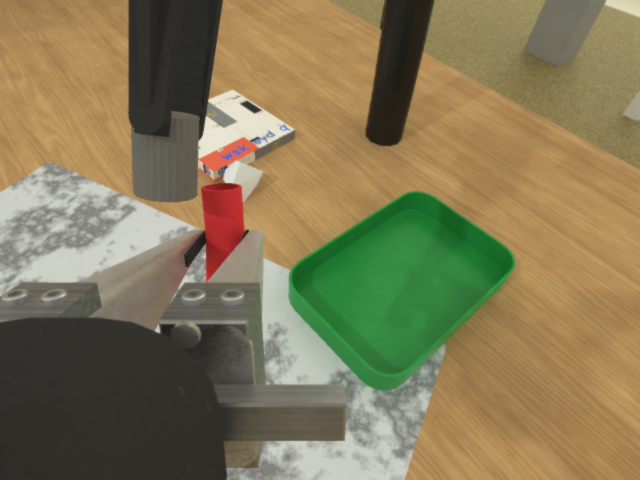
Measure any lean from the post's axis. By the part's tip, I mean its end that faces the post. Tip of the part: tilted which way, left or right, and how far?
7° to the left

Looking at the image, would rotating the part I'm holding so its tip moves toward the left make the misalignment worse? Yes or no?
Yes

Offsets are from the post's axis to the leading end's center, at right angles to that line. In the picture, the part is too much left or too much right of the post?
Too much left

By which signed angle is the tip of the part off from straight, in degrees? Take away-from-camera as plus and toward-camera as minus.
+4°

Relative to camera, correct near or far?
Far
